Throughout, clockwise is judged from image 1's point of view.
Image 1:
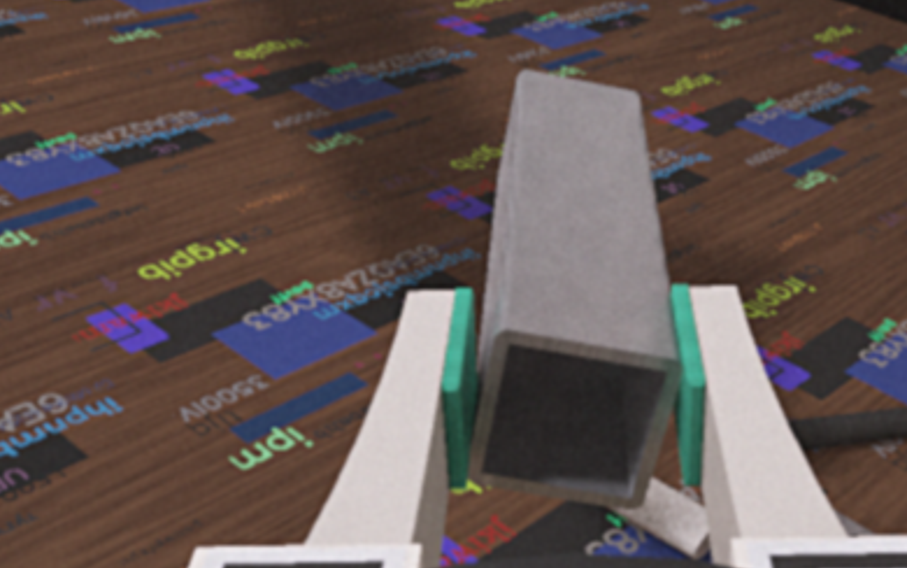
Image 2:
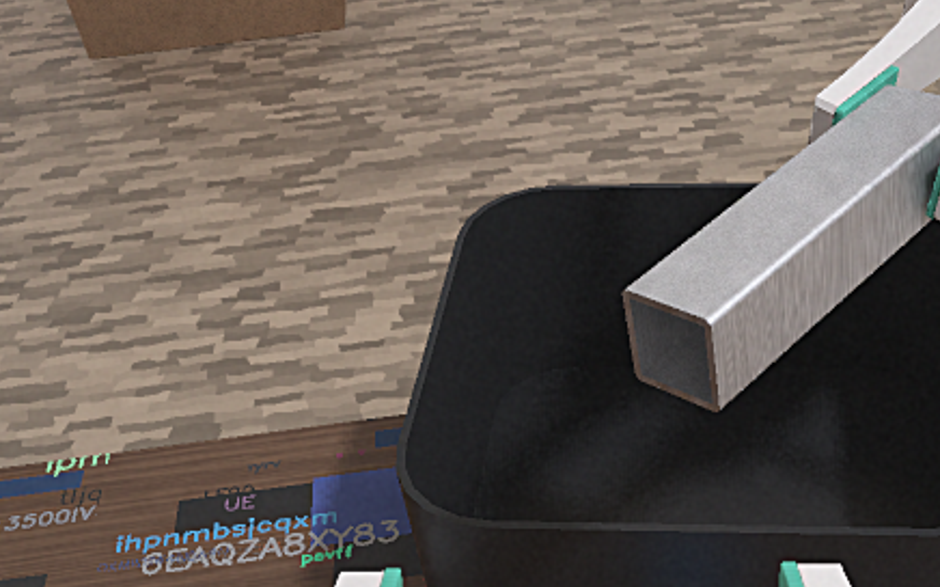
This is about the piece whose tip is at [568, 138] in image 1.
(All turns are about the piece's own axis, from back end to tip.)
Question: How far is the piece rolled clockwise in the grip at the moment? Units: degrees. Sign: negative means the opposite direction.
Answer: +13
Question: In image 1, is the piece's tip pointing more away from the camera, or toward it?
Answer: away
